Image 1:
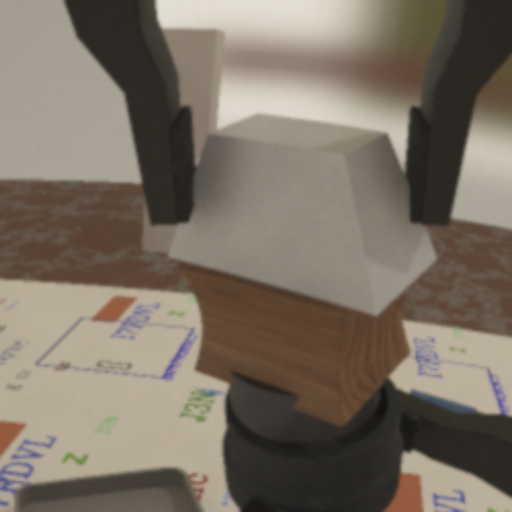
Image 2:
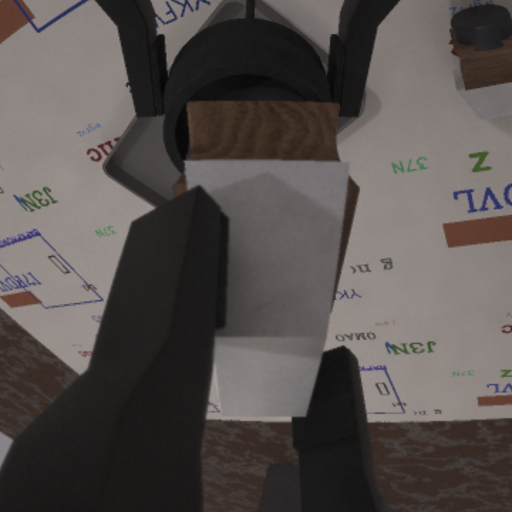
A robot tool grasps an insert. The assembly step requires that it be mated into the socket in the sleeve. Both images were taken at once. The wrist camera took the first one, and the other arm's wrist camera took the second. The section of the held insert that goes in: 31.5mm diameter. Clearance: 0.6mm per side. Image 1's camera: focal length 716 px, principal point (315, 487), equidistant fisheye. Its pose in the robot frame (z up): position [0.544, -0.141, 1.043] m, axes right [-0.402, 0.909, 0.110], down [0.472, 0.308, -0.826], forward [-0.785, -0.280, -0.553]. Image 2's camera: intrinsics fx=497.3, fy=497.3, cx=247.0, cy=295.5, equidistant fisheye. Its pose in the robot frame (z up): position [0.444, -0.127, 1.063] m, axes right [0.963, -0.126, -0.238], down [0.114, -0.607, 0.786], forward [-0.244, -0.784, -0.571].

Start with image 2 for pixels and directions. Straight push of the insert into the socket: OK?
Not yet. Shift the insert 3.0 mm to the left. Then push it straight in.
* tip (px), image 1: (304, 396)
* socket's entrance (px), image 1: (312, 398)
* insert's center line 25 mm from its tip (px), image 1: (301, 293)
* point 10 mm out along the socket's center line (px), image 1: (313, 361)
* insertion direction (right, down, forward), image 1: [0.00, 0.69, 0.72]
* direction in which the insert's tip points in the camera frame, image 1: [0.02, 0.70, 0.71]
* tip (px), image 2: (261, 144)
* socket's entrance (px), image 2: (247, 137)
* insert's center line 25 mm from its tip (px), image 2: (263, 224)
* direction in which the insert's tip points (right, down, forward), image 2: [0.00, -0.81, 0.59]
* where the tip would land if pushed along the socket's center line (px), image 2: (260, 138)
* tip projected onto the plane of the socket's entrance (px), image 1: (305, 406)

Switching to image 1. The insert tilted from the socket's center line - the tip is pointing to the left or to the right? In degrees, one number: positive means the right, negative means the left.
1
